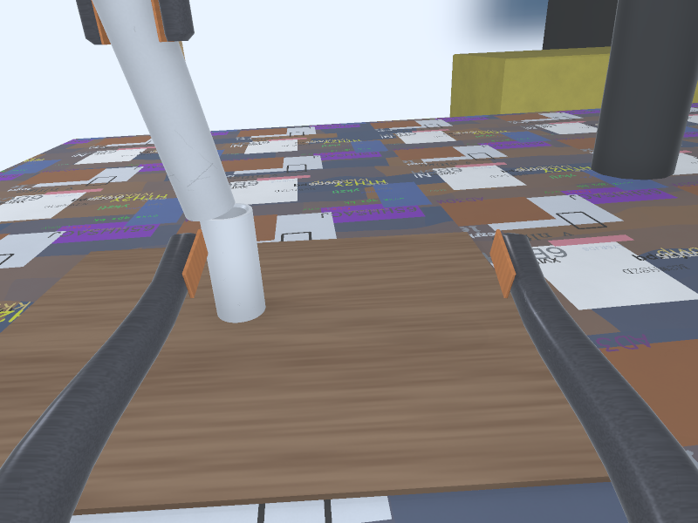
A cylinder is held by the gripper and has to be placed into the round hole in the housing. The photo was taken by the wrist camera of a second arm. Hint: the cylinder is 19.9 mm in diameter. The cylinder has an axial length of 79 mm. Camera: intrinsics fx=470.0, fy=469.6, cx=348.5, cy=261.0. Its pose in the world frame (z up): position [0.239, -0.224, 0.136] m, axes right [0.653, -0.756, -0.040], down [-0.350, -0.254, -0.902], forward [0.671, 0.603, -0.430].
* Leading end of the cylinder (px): (210, 208)
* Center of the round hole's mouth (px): (225, 211)
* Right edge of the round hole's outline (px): (246, 208)
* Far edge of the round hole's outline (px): (224, 205)
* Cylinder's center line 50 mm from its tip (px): (159, 77)
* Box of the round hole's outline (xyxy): [204, 204, 246, 218]
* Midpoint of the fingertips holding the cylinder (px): (140, 42)
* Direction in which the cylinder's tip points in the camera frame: [0.18, 0.81, 0.56]
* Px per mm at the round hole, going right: 2.0
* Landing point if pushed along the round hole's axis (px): (218, 252)
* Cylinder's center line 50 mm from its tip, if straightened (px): (186, 71)
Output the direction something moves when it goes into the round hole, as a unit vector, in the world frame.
[0.00, 0.00, -1.00]
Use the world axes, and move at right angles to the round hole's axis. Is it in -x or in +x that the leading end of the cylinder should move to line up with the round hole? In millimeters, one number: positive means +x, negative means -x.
32.9
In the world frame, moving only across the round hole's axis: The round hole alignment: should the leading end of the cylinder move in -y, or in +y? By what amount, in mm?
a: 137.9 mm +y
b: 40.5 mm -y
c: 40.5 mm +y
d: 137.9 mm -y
c
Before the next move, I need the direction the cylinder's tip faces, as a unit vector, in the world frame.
[0.21, 0.00, -0.98]
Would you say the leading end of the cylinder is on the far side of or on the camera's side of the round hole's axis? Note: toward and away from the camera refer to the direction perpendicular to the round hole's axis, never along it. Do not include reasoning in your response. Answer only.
Camera's side
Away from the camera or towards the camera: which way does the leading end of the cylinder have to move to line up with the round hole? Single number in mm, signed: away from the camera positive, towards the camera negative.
51.8
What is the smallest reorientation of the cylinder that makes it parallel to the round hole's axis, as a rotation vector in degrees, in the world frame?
[0, 12, 0]
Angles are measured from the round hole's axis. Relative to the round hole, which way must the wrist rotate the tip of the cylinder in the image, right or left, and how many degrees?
Left, 10 degrees
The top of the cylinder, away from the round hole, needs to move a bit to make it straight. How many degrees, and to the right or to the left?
10° to the right
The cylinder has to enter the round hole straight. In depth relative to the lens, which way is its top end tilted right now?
Toward the lens
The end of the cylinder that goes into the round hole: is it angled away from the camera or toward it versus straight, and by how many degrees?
Away from the camera, 7°
